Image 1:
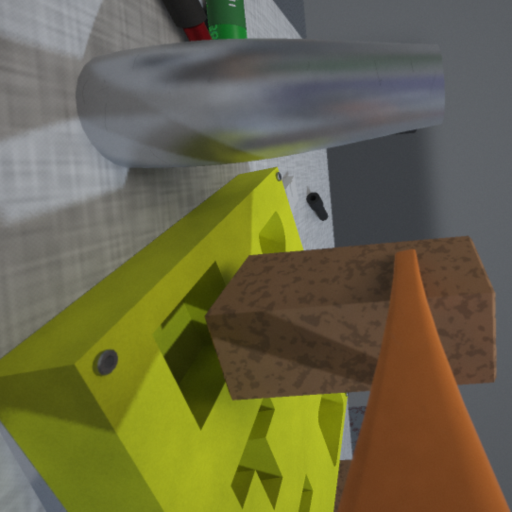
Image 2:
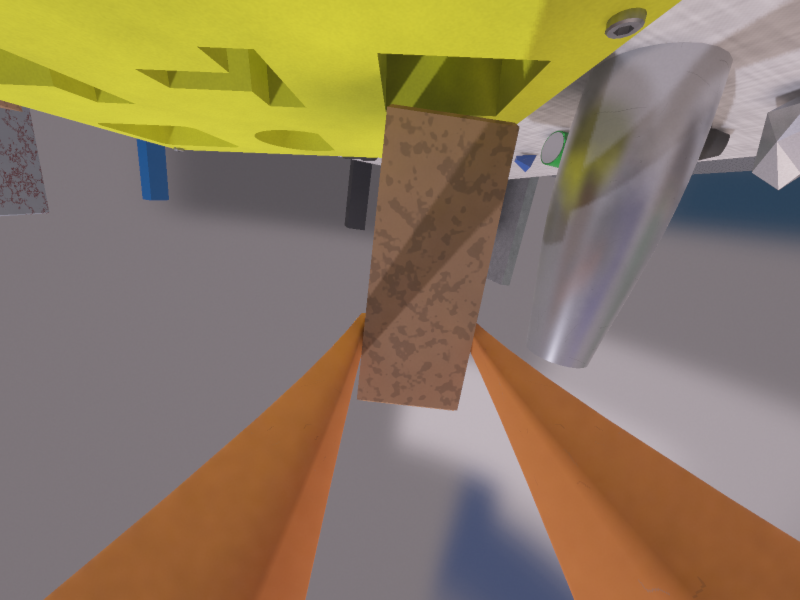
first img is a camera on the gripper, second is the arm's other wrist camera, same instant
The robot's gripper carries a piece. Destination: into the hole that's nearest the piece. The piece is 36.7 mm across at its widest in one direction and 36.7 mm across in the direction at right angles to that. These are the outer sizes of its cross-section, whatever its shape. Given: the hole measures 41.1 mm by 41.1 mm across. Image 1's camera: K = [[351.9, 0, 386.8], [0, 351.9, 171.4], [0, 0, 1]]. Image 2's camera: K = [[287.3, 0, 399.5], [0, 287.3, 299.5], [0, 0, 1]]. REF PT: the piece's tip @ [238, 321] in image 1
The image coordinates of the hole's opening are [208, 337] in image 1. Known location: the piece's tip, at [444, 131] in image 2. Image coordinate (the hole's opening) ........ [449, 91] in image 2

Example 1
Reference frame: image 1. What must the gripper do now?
Swing the piece's back end 5° toward the top of the picture and 3° nearer to the camera, pivoting on its tip. Move the piece 3.7 mm toward the bottom of the picture and 4.7 mm nearer to the camera. Then push it straight in.
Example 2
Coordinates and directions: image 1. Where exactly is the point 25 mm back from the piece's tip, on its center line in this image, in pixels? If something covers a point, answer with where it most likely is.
[301, 316]
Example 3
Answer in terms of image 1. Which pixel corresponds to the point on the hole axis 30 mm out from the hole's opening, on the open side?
[285, 324]
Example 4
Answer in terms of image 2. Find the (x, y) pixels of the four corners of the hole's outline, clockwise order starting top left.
[377, 53], [551, 60], [495, 116], [385, 111]
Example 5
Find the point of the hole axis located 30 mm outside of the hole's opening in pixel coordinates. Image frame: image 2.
[442, 196]
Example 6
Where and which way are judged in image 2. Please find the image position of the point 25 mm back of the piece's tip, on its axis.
[432, 209]
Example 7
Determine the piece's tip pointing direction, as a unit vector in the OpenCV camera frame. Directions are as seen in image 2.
[0.13, -0.95, -0.28]
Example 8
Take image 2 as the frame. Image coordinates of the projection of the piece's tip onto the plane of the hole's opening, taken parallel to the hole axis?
[446, 99]
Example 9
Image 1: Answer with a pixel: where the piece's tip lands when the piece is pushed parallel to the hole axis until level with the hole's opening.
[216, 325]
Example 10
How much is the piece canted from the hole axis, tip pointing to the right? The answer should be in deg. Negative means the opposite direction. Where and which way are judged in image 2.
5
